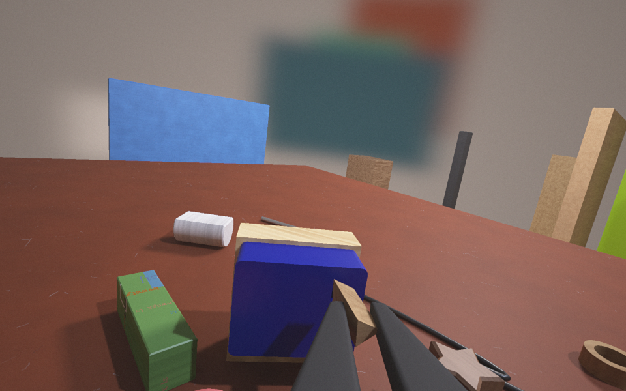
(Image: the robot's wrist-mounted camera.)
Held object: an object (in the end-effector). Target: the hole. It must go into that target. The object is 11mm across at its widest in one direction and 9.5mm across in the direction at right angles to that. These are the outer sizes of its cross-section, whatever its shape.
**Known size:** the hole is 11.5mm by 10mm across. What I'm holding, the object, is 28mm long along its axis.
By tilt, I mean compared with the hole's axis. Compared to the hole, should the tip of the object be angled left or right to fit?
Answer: Right.
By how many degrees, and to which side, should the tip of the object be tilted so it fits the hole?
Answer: 5.9° to the right
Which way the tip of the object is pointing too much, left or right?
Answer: It points too much to the left.
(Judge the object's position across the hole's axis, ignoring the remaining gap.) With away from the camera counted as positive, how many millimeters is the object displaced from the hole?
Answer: -4.8 mm
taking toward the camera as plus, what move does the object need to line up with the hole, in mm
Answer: -4.8 mm
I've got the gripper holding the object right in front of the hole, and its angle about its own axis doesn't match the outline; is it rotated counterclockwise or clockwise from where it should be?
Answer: It's rotated 5.1° counterclockwise from where it should be.
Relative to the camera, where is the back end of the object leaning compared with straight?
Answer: Away from the camera
